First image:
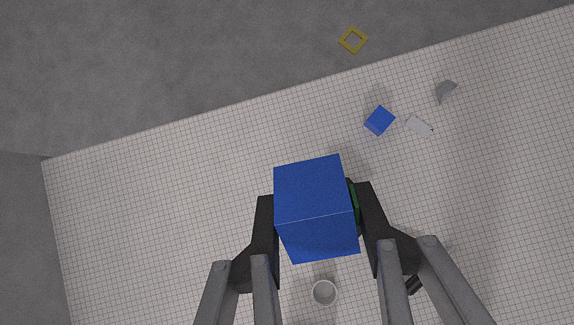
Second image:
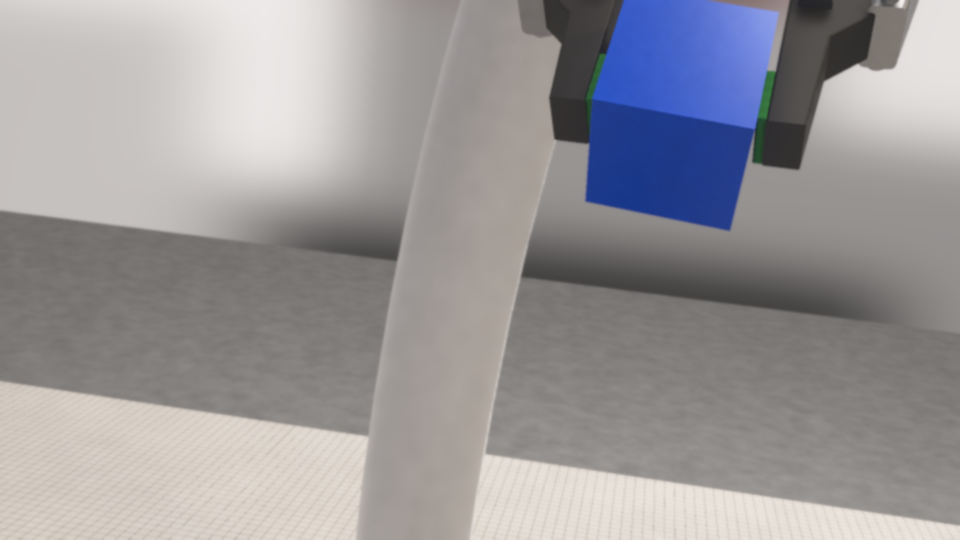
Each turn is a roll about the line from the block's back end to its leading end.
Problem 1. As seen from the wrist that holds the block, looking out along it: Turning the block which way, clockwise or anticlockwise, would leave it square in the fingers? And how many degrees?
5.8° clockwise
